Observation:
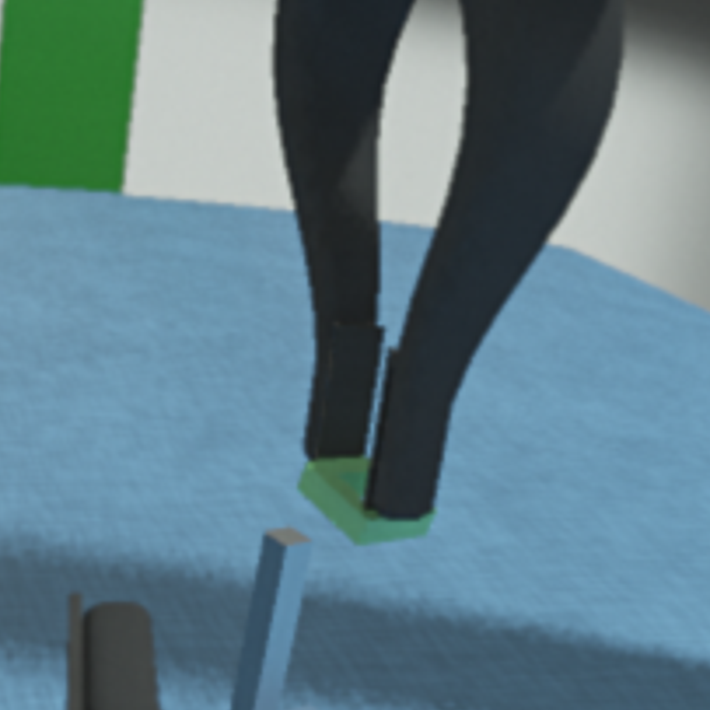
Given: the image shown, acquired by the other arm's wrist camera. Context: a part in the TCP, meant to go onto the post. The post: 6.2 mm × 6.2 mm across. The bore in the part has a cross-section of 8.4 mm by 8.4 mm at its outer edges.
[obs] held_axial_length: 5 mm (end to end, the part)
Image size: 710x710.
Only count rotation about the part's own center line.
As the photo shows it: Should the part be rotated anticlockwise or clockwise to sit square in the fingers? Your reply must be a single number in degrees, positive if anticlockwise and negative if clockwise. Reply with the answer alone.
-17
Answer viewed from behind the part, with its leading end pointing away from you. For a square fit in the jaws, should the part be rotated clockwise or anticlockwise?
Clockwise
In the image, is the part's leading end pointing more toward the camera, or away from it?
Away
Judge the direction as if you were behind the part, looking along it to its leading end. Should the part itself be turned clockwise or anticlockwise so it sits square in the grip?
Clockwise
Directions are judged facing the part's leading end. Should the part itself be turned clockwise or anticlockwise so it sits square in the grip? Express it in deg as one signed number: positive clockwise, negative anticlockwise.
-17
